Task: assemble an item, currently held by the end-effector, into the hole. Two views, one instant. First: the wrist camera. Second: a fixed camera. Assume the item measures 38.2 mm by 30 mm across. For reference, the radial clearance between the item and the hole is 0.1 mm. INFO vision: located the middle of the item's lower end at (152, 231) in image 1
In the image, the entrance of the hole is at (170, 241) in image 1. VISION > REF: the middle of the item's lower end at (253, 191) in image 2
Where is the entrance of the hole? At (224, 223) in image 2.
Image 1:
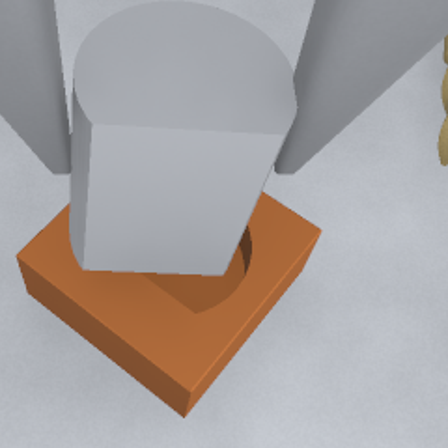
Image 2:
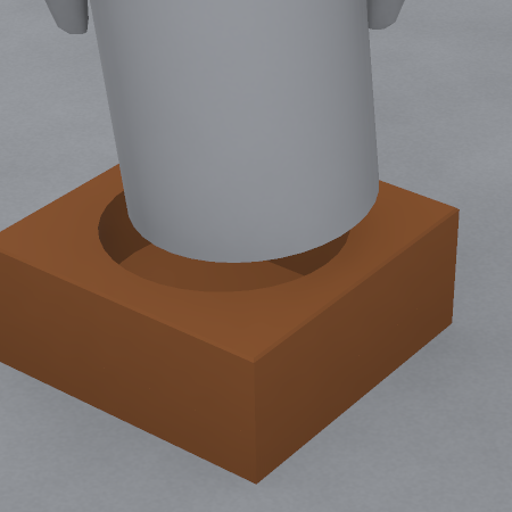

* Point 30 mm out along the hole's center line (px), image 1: (178, 168)
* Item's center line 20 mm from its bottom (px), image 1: (164, 179)
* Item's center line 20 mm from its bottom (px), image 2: (238, 71)
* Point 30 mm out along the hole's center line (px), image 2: (218, 40)
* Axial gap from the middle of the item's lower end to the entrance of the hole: 0.0054 m
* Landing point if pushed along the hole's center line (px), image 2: (253, 222)
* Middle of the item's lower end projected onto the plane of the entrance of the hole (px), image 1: (151, 242)
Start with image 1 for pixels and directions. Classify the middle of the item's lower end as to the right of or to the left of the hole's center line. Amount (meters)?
0.0044 m left
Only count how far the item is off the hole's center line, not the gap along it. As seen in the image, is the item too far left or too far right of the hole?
Too far left
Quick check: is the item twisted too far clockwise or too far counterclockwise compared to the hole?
counterclockwise
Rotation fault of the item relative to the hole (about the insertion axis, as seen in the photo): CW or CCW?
CCW
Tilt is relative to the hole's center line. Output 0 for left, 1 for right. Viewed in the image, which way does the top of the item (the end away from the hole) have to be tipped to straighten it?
0
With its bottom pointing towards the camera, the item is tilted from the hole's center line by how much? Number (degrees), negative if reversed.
+2
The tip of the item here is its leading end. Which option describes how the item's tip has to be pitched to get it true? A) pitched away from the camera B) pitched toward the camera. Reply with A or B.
A
